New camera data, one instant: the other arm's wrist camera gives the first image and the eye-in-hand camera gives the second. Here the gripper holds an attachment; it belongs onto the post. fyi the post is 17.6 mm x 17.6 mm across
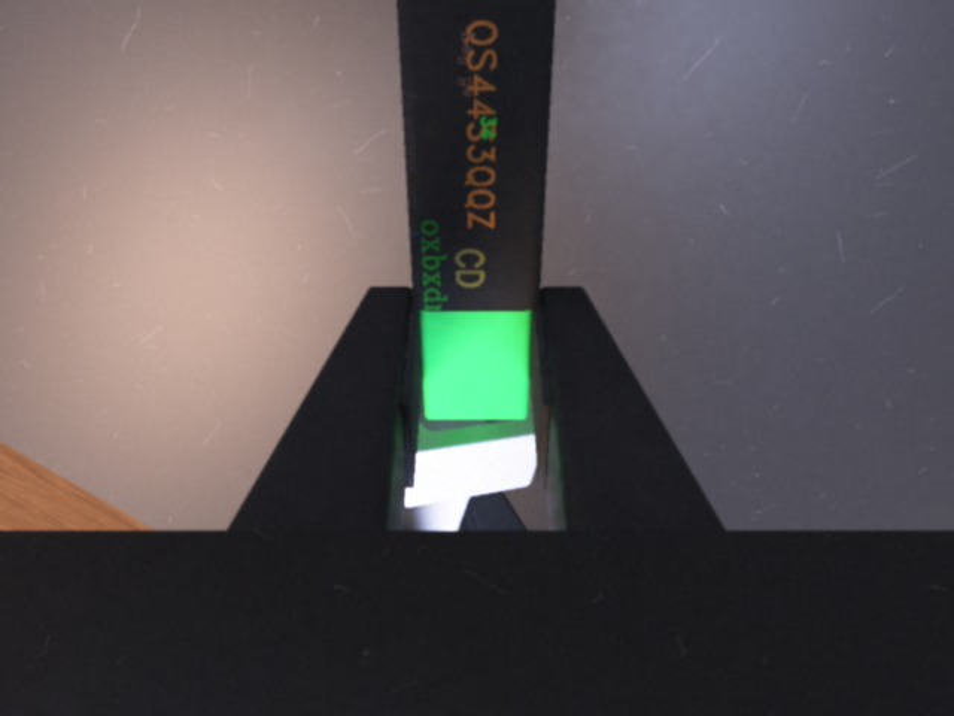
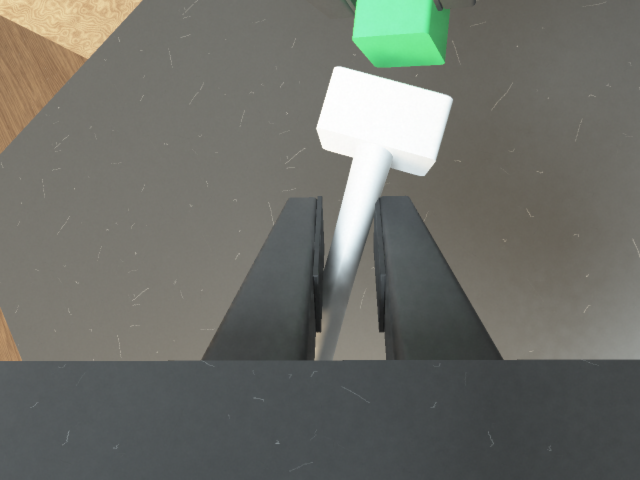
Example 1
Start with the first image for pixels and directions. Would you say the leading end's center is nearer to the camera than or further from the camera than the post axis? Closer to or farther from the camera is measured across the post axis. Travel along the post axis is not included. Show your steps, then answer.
The first image: leading end at [457, 390], post at [476, 384]
The second image: leading end at [390, 96], post at [399, 51]
Let g be the gap along the axis, d the offset away from the first image's camera, and s the offset to the right in the first image
s ≈ -3.5 mm
In the first image it looks 1.1 mm out along the axis: 0.75 g - 0.67 d - 0.01 s = 1.1
In the second image it looks 10.7 mm out along the axis: 0.92 g + 0.37 d - 0.12 s = 10.7
Solving: g = 8.1 mm, d = 7.5 mm
Answer: further
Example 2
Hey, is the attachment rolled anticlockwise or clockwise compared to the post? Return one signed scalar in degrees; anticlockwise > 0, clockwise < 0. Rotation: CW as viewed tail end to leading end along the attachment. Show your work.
Across its leading end, its midline runs from [387, 399] to [522, 382]
Matched to the post, that would run from [384, 380] to [528, 400]
So it's rolled about 21° clockwise
Answer: -21
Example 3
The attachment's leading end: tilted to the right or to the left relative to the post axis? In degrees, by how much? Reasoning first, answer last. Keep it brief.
Leading end at [457, 390]
30 mm back along its center line: [433, 495]
If it were straight, that would be at [459, 496]
The difference has a component of 25.8 px to the left
At about 4.76 px/mm, that's 25.8 / 4.76 = 5.4 mm
Its tail end leans asin(5.4 / 30) = 10° that way, so its leading end points to the right
Answer: 10° right
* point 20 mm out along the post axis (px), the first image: [476, 463]
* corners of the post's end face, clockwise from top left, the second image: [350, 37], [427, 32], [446, 64], [376, 68]
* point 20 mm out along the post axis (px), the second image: [390, 135]
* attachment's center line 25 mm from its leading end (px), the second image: [362, 195]
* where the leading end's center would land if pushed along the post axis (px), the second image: [394, 64]
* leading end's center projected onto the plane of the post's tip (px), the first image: [456, 357]
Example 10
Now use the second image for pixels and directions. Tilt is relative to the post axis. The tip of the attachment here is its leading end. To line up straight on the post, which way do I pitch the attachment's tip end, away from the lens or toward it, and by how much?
Away from the lens, 3°
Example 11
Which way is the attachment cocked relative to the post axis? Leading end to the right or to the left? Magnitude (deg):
10° right
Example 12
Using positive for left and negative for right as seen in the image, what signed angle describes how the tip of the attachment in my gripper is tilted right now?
-10°
